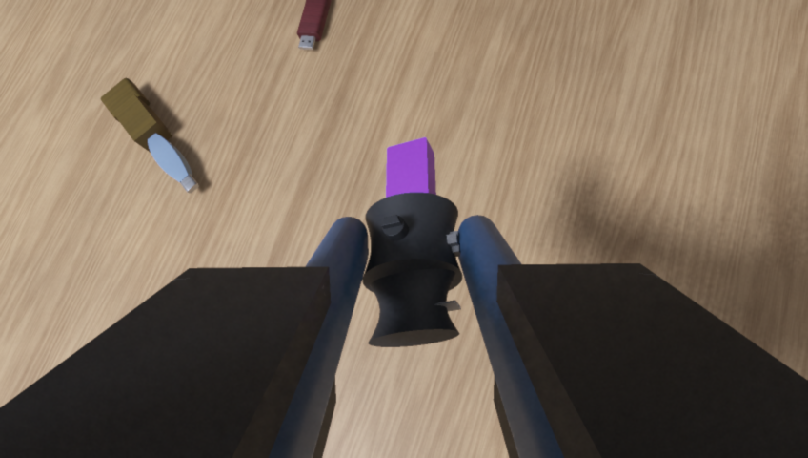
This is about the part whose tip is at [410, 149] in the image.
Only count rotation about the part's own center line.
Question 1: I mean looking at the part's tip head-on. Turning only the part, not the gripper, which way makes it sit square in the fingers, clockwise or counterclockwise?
Counterclockwise

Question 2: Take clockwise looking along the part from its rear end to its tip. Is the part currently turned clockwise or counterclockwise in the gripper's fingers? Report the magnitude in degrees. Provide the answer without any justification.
Counterclockwise, 20.4°

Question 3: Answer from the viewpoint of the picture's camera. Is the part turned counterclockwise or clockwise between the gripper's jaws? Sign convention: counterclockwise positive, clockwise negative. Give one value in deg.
+20.4

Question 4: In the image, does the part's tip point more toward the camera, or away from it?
Away
